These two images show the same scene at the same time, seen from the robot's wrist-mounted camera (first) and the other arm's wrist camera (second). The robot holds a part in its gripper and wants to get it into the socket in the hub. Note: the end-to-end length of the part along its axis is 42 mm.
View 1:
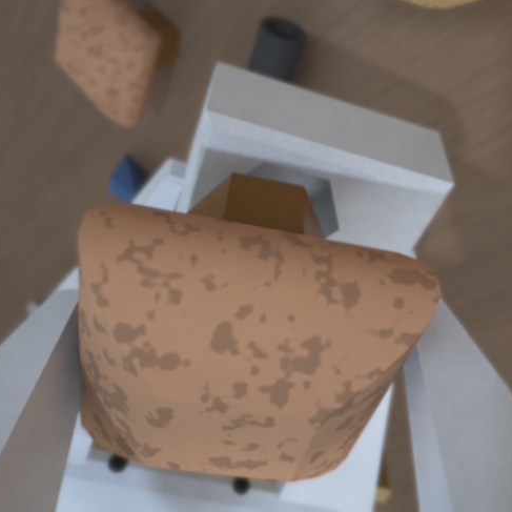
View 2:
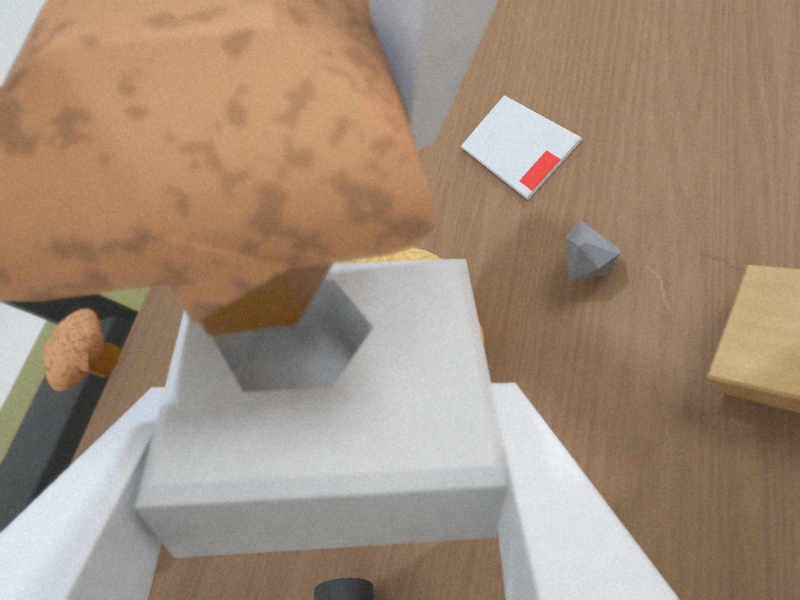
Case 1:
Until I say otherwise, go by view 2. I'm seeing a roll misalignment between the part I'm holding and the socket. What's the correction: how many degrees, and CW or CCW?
6.2° CW
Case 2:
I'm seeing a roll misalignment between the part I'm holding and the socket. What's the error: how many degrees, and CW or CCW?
6.2° CCW
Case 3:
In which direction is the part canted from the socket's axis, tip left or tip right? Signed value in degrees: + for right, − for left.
1.4
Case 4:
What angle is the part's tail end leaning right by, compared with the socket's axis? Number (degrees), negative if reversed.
-1.4
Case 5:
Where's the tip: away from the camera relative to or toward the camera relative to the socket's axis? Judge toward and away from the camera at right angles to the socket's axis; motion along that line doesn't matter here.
away
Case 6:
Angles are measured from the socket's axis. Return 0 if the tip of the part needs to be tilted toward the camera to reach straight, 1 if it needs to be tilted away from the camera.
0
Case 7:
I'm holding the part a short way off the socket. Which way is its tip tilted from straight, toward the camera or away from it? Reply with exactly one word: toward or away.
away
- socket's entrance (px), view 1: (278, 213)
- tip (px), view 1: (257, 221)
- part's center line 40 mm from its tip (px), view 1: (232, 428)
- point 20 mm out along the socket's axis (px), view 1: (274, 289)
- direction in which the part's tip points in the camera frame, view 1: [0.00, -0.66, 0.75]
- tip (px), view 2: (254, 277)
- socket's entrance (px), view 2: (292, 331)
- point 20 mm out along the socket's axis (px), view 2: (273, 237)
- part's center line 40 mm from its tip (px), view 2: (177, 19)
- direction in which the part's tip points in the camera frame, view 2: [0.01, 0.65, 0.76]
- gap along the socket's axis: 8.5 mm
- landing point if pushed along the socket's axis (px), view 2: (263, 313)
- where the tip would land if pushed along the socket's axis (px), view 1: (259, 191)
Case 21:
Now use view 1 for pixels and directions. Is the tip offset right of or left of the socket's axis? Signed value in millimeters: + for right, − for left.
-3.9
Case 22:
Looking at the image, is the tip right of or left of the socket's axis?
left
